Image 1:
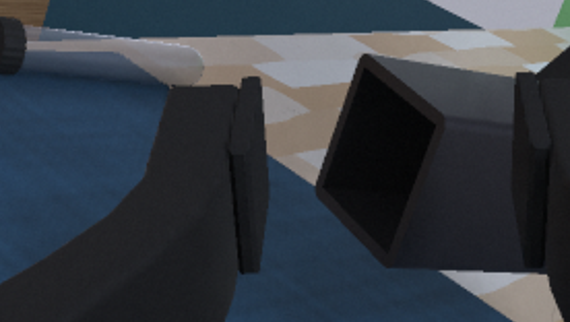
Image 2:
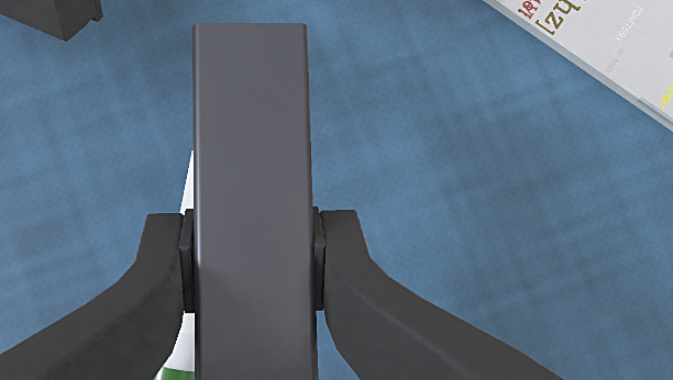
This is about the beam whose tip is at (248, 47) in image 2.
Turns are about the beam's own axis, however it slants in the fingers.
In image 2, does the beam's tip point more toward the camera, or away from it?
away

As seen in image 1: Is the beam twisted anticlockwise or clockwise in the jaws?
anticlockwise

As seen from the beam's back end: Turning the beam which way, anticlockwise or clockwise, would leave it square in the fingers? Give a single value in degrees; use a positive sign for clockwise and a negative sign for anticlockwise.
-2

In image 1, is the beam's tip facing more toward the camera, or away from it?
toward

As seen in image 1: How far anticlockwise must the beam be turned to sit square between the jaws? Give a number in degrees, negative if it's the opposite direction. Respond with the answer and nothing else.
-2

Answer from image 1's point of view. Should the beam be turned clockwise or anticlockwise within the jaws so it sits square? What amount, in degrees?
clockwise, 2°
